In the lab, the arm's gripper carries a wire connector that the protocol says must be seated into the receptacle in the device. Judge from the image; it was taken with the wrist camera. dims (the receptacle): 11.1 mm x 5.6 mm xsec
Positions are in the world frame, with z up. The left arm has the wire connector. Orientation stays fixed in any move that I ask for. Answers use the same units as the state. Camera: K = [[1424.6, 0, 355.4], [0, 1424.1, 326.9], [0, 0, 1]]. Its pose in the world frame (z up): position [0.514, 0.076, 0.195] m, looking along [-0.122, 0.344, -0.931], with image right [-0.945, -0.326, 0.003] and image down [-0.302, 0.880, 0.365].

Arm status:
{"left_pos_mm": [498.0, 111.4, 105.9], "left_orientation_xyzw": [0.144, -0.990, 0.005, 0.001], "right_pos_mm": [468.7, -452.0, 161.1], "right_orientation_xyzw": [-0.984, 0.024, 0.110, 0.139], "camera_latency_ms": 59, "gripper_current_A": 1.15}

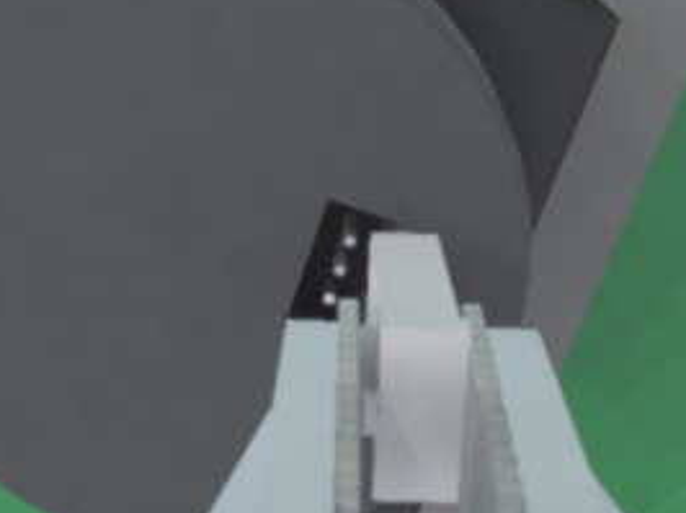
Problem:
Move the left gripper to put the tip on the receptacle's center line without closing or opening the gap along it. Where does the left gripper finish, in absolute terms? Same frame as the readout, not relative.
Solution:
[502.9, 111.4, 105.9]

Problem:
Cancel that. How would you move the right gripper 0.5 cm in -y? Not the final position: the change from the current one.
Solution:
[0.0, -5.0, 0.0]
